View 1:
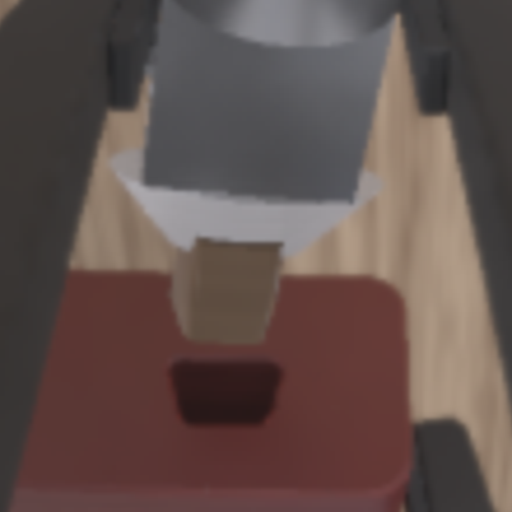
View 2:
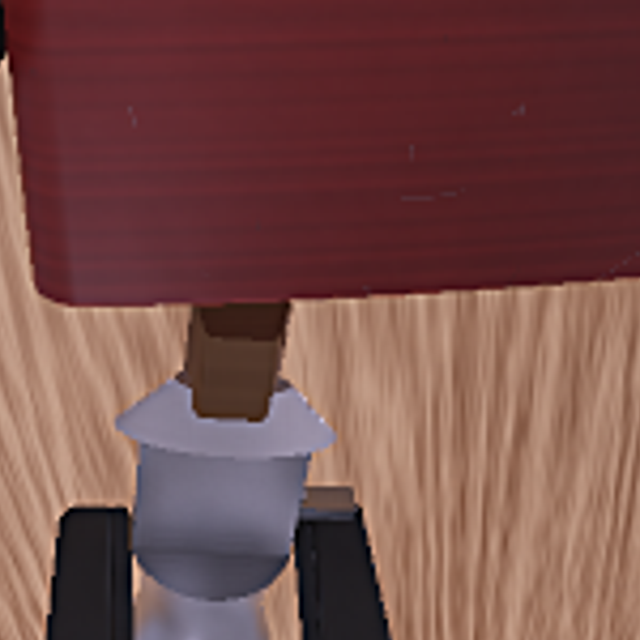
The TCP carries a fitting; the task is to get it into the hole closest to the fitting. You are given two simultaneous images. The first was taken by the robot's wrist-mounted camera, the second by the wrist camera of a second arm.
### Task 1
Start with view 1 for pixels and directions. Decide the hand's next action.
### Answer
Swing the fitting's rear end 8.0 degrees left and 12.9 degrees to the near side, pivoting on its tip. Move the fitting 2.3 mm to the near side. Then slide it straight in.
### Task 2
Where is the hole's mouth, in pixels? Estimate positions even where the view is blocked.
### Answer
(225, 390)
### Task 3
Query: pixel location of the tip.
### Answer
(222, 320)
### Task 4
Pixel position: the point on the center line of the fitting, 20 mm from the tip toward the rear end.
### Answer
(245, 184)
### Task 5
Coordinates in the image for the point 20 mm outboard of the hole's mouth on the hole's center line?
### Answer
(221, 302)
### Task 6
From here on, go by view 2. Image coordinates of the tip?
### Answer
(242, 316)
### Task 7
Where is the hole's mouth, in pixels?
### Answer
(238, 236)
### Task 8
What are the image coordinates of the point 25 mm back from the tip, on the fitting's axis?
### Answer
(223, 447)
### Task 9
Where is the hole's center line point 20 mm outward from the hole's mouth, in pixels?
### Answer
(245, 384)
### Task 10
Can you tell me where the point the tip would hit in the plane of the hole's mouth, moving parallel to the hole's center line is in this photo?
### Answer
(238, 225)
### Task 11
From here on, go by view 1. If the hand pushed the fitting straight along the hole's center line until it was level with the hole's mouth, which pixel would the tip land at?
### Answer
(224, 372)
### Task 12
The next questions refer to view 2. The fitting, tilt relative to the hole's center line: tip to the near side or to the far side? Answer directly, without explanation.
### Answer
near side
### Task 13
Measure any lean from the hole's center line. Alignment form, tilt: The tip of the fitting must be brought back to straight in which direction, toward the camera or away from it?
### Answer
The tip must be brought back 13.3° away from the camera.
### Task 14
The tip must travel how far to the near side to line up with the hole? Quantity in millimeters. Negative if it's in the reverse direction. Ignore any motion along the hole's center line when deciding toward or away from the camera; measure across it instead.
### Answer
2.3
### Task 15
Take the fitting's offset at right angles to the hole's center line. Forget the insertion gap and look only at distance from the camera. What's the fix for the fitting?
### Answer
Move it toward the camera.
